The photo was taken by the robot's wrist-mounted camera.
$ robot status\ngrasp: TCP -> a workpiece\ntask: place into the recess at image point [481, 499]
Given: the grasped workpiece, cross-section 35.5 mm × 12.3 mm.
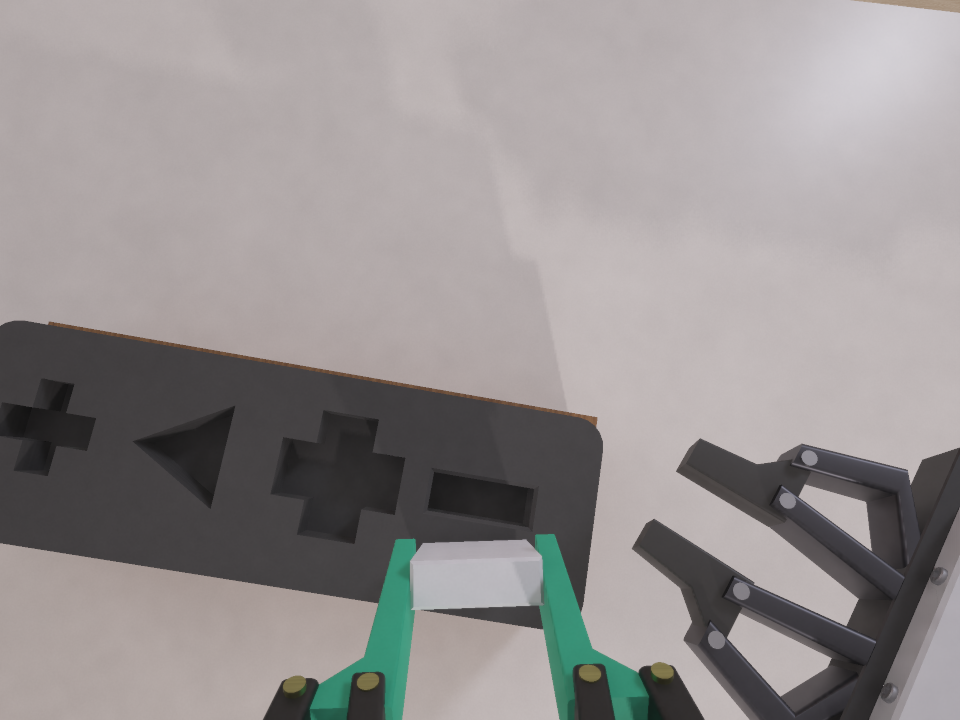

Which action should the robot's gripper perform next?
Tilt the workpiece's back end 3° right, pivoting on its leading end. Roll it 11° clockwise, as seen from its back end. Move the workpiece 2.5 mm right and 19.9 mm toward the top of the picture. Then guide it straight in.
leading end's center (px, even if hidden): (475, 559)
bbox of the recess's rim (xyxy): [427, 472, 534, 527]
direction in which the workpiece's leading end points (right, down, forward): [-0.02, 0.19, 0.98]
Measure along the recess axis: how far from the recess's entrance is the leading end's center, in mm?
Hard to tell from nearly end-on: roughly 0 to 13 mm. A side view would settle it.
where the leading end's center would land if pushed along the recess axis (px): (474, 557)
